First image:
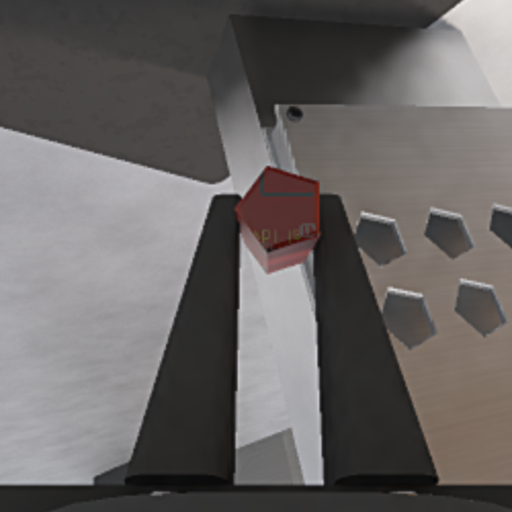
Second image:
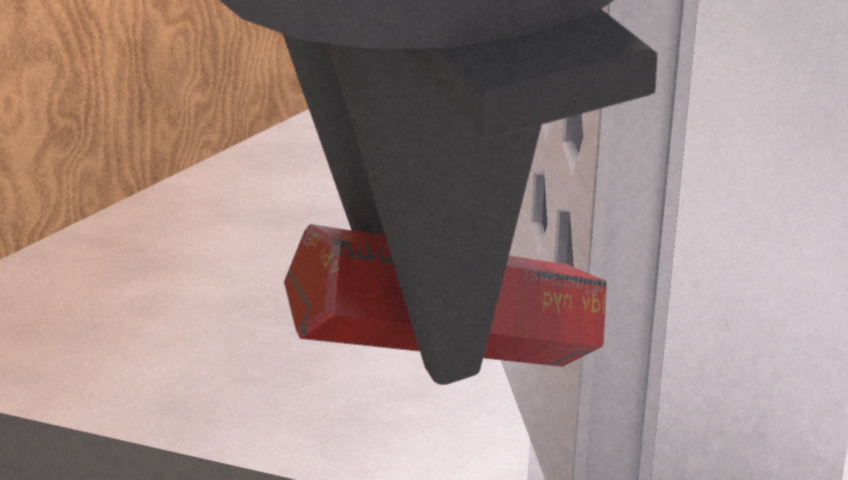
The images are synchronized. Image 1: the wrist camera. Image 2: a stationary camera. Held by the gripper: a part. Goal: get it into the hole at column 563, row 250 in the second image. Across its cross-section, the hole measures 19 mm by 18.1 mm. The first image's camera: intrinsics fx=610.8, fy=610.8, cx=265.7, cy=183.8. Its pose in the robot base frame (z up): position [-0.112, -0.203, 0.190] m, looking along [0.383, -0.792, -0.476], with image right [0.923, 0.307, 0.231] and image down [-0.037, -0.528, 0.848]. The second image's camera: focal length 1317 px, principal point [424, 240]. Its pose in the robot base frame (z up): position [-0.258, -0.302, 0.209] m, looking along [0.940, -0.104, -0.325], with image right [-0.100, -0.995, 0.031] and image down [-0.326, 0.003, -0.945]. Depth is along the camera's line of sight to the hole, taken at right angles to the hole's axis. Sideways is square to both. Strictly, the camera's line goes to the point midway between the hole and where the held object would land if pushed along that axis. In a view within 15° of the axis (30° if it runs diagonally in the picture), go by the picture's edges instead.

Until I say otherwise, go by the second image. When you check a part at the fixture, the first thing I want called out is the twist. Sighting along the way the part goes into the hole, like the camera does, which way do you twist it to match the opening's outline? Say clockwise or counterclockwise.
counterclockwise
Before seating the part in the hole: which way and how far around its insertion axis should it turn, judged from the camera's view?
counterclockwise 11°
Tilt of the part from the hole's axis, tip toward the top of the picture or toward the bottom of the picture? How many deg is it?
7° down
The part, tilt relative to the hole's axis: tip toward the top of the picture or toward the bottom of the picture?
down
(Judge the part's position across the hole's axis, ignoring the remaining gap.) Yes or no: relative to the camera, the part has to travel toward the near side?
No
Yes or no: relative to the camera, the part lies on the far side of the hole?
No
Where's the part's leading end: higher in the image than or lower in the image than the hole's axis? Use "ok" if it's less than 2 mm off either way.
lower
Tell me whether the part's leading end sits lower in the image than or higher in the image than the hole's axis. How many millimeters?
12.8 mm lower
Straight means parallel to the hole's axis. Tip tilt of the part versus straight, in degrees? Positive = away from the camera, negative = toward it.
+26°
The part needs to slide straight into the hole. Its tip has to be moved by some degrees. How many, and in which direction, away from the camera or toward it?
26 degrees, toward the camera.
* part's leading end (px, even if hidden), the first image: [277, 243]
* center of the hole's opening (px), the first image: [379, 238]
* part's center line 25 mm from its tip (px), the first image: [278, 230]
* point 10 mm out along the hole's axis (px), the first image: [393, 223]
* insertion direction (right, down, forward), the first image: [-0.31, 0.53, 0.79]
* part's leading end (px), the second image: [580, 315]
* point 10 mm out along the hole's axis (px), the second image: [516, 250]
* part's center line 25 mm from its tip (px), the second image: [467, 300]
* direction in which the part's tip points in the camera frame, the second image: [0.84, 0.13, 0.52]
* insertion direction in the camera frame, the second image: [0.99, 0.00, 0.10]
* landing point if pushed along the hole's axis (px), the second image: [606, 315]
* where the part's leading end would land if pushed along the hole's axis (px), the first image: [272, 250]
